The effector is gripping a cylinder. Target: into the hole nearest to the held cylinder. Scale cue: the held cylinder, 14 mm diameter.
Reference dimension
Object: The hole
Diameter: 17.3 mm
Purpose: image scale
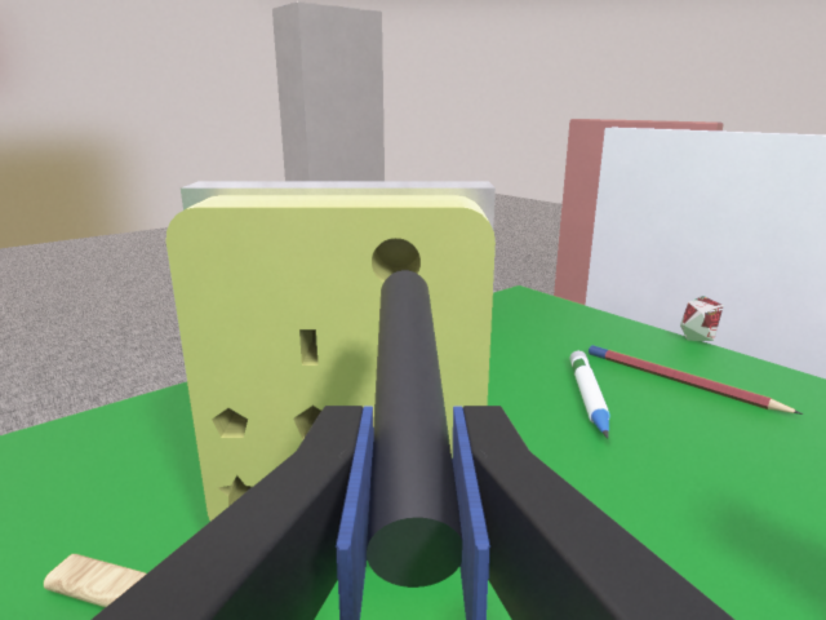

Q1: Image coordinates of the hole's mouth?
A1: (396, 262)
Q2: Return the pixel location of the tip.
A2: (404, 293)
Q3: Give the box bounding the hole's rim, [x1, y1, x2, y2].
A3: [371, 238, 420, 285]
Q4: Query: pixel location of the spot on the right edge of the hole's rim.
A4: (420, 264)
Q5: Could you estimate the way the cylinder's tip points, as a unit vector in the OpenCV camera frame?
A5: [-0.03, -0.43, 0.90]
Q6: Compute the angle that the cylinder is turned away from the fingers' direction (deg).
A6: 10°
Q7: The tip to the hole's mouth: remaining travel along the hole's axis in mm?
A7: 35.3 mm
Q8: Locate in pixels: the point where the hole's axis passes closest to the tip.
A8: (392, 294)
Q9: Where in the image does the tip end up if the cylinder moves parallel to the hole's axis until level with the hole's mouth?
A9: (406, 261)
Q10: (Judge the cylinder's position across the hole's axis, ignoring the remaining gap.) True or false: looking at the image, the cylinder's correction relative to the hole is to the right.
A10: False
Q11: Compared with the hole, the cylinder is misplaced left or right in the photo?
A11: Right
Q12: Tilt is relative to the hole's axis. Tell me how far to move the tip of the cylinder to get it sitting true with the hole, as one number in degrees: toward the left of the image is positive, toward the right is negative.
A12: -2°
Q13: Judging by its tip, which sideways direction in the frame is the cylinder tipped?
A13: Left
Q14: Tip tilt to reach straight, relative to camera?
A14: 5° away from the camera.
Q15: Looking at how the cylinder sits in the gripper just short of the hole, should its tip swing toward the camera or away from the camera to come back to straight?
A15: Its tip should swing 5° away from the camera.
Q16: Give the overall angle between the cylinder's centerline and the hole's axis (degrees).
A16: 6°
